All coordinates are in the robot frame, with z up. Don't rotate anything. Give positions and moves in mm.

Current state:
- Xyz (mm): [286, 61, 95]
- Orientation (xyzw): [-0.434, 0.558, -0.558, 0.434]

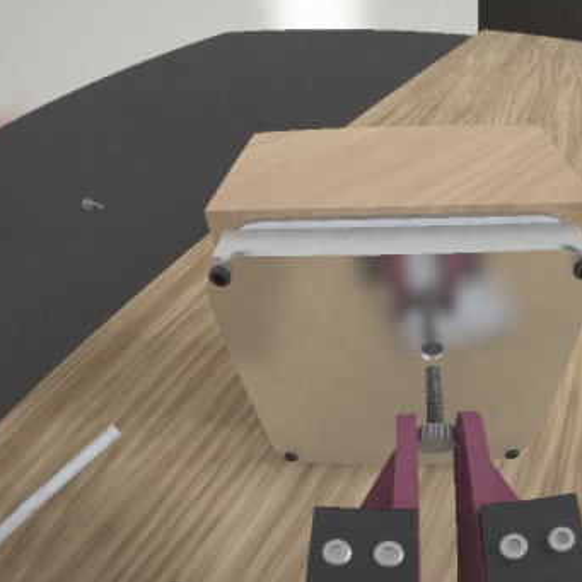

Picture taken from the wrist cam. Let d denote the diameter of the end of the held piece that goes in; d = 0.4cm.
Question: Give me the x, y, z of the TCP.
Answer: [286, 61, 95]
